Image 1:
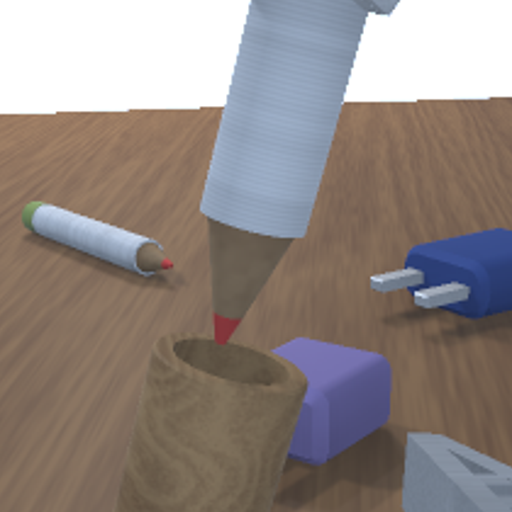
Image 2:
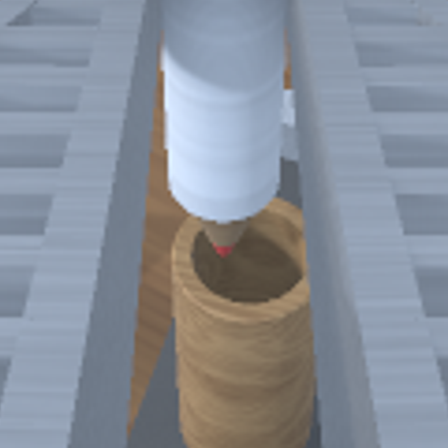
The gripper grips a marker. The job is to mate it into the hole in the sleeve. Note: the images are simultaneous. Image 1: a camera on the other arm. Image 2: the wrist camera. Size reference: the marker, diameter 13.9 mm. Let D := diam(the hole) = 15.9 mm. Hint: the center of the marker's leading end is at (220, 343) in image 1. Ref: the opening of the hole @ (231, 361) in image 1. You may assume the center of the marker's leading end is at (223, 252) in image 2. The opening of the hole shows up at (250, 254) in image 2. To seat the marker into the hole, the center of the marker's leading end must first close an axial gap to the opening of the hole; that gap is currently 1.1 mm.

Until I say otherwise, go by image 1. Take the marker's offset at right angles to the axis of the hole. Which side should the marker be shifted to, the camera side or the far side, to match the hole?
The camera side, 2.9 mm.
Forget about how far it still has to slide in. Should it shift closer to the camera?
Yes
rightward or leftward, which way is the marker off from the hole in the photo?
leftward
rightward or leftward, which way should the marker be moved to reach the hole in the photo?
rightward
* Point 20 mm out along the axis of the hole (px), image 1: (271, 212)
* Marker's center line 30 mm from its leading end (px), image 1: (280, 115)
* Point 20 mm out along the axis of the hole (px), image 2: (252, 163)
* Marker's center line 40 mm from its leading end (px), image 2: (223, 50)
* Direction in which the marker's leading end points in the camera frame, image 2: [0.00, 0.72, 0.70]
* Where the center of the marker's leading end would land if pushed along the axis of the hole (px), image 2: (223, 256)
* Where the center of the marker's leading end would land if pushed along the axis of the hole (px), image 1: (218, 350)
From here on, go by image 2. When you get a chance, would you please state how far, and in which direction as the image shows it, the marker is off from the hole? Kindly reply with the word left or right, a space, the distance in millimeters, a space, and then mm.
left 3.5 mm
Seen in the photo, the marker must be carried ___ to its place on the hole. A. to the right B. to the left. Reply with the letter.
A
